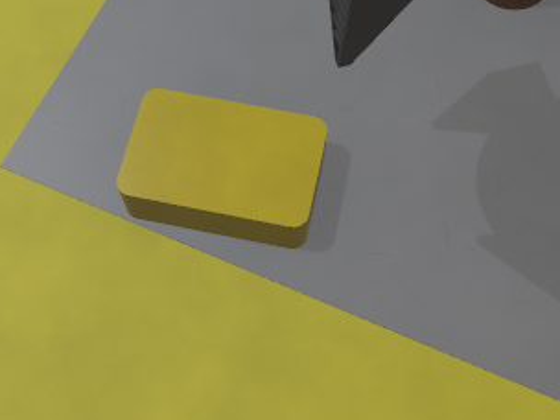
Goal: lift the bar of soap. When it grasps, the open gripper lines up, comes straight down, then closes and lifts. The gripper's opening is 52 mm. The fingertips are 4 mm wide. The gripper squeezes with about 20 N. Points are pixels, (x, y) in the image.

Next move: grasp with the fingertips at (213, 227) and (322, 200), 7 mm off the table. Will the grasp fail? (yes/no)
yes
